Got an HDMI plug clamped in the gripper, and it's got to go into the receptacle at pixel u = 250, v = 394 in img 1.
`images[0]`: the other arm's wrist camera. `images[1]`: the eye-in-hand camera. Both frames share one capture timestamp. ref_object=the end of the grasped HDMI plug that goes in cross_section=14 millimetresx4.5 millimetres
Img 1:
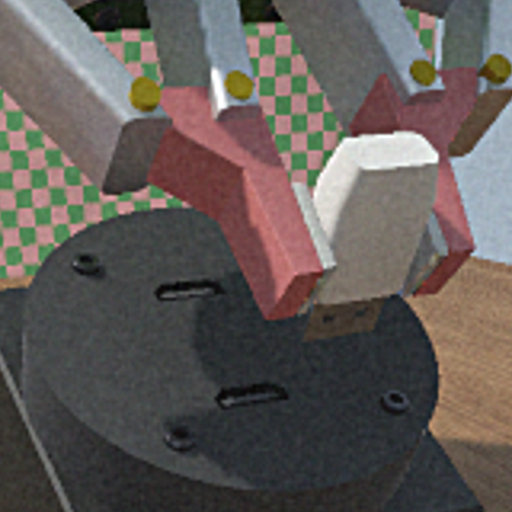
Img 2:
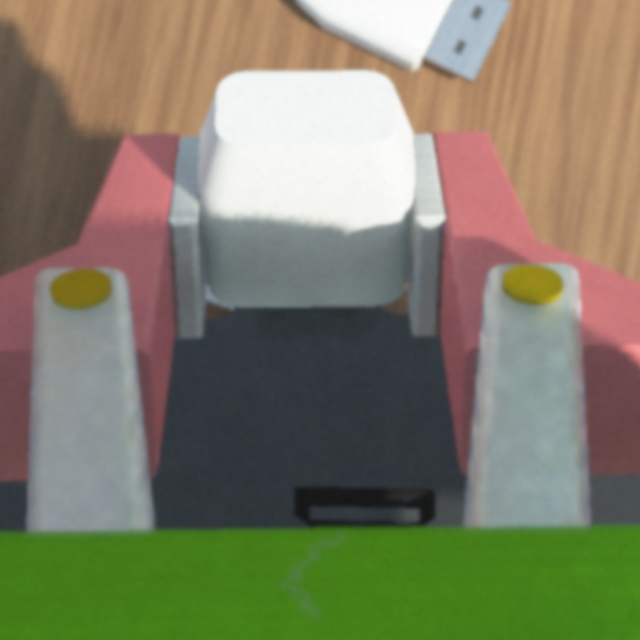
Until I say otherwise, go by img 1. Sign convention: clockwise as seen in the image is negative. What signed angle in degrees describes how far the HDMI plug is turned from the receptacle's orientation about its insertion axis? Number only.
2
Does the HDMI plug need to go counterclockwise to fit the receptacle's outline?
No
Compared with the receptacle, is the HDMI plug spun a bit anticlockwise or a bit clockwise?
anticlockwise
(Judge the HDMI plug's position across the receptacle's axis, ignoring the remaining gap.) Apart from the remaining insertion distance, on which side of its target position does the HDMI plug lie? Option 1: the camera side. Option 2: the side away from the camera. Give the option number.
1
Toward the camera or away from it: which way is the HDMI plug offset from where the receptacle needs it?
Toward
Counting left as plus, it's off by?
-10 mm
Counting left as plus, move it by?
10 mm
